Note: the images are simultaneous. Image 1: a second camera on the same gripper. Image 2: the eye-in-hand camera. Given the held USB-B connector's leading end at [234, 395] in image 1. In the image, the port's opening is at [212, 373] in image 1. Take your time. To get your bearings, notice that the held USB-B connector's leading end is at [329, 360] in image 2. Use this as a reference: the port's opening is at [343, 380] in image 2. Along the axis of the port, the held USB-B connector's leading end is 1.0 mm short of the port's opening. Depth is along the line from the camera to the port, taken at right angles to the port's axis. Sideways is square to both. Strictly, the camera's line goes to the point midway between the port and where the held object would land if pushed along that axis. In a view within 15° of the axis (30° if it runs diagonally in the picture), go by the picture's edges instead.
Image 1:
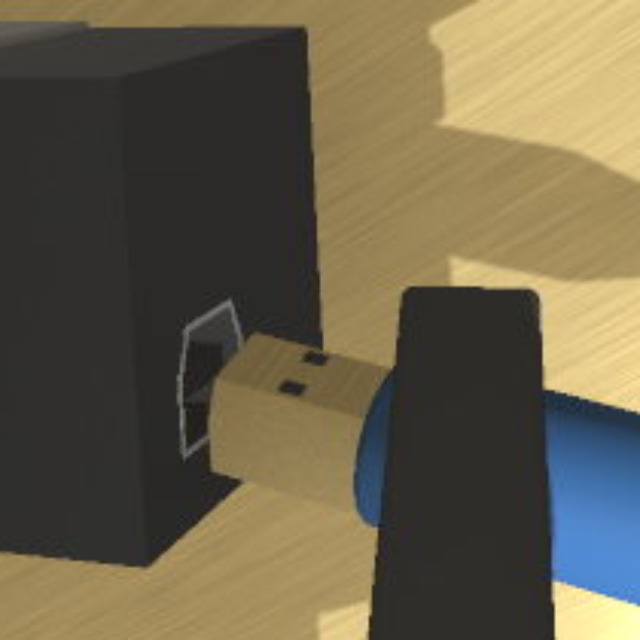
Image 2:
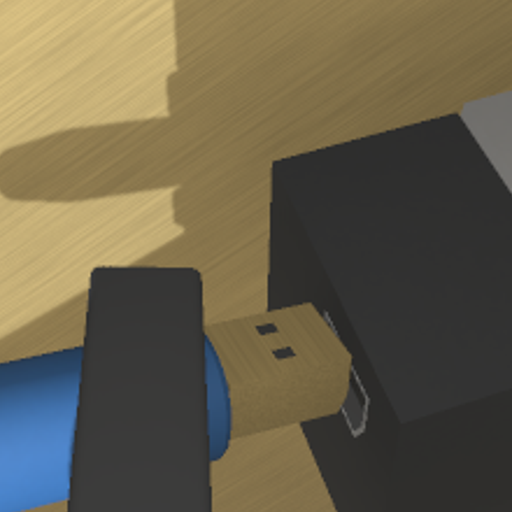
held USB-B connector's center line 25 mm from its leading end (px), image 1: [562, 486]
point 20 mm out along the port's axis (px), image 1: [477, 390]
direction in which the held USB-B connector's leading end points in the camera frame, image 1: [-0.94, -0.17, 0.29]
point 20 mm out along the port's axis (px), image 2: [134, 445]
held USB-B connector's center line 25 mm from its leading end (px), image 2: [64, 423]
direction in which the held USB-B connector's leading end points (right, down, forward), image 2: [0.93, -0.12, 0.34]
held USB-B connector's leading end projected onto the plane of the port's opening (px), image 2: [339, 357]
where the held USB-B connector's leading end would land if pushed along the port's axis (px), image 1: [222, 394]
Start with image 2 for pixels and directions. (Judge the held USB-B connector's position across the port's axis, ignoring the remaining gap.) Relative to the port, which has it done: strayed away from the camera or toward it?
toward
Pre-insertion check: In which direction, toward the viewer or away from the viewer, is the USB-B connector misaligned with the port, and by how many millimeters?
Toward the viewer, 1 mm
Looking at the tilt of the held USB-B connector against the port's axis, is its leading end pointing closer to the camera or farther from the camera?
farther
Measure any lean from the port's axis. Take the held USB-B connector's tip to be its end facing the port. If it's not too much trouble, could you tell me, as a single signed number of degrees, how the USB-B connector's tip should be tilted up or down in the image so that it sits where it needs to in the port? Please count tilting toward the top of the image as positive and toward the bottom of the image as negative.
+3.1°
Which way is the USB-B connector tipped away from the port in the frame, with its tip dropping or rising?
dropping
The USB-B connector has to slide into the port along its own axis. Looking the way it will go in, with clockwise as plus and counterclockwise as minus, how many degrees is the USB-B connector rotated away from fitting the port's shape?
-16.9°
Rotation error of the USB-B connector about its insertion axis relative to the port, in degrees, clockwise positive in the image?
-16.9
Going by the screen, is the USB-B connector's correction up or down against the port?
The correction is down on the screen.
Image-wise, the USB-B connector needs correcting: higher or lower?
Lower
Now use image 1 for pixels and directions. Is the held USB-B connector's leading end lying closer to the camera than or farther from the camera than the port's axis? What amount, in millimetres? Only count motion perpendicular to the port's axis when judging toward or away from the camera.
farther, 2 mm
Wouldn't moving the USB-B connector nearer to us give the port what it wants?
Yes
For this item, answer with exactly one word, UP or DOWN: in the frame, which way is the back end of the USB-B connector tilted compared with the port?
DOWN
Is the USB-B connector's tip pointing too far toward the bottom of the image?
No
